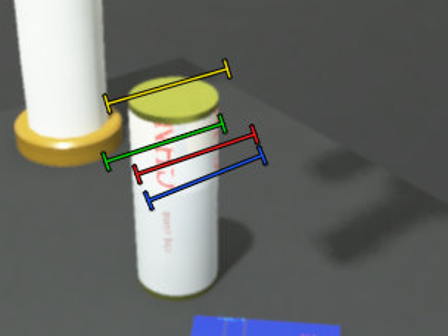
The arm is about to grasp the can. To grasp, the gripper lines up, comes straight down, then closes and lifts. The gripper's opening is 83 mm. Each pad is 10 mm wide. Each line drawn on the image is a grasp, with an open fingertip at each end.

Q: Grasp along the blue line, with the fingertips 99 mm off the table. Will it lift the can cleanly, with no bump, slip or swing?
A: No
